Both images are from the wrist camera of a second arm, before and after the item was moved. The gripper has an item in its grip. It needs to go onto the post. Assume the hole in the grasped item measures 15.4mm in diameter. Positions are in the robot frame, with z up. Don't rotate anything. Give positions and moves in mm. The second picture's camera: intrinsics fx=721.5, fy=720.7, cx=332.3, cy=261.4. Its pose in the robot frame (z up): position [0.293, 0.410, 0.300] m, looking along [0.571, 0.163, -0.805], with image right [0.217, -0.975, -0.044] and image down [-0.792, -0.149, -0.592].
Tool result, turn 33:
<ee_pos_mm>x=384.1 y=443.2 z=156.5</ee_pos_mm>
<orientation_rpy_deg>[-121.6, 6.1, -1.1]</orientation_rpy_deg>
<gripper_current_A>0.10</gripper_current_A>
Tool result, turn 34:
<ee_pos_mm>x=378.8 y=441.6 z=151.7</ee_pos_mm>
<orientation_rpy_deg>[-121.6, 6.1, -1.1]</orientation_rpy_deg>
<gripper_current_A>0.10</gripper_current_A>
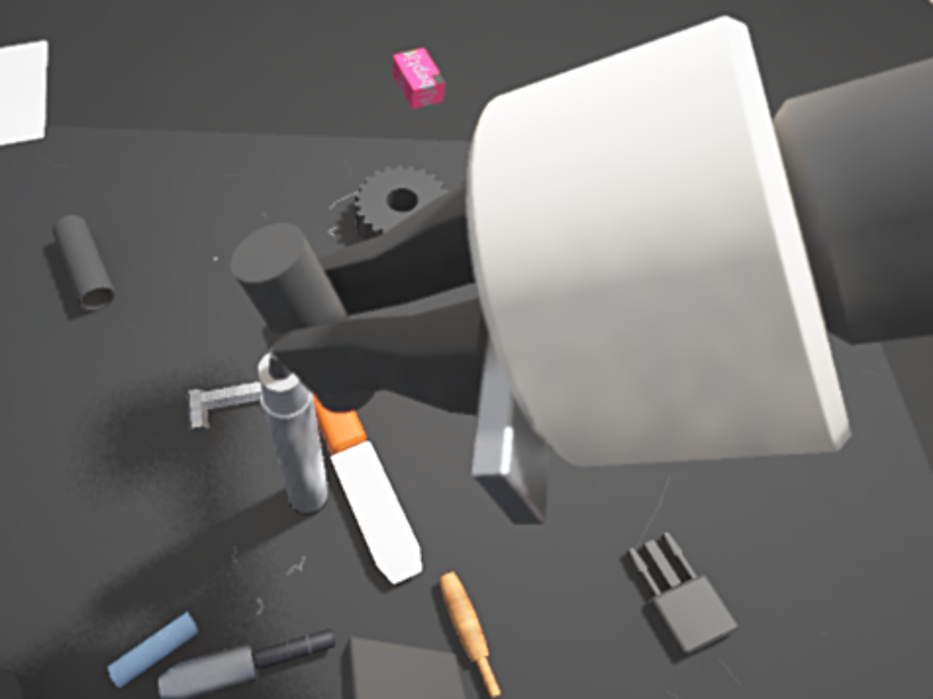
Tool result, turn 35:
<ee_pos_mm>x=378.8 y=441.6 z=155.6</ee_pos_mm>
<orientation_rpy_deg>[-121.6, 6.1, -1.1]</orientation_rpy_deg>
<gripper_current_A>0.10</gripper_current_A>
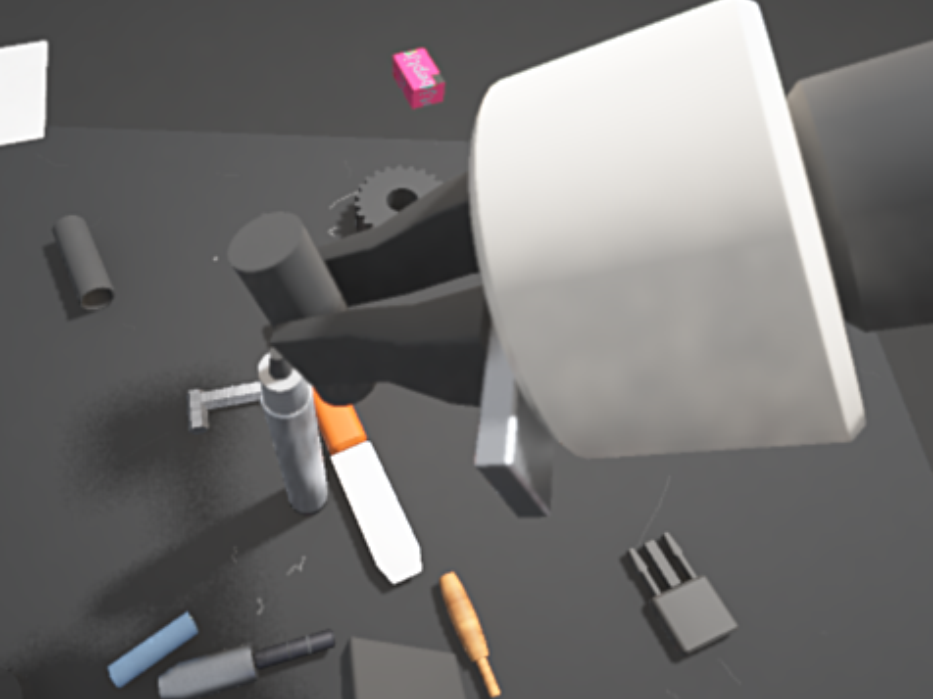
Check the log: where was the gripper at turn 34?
x=378.8 y=441.6 z=151.7
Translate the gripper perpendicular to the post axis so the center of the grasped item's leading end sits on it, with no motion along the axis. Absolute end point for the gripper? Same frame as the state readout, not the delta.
x=387.5 y=463.8 z=155.6
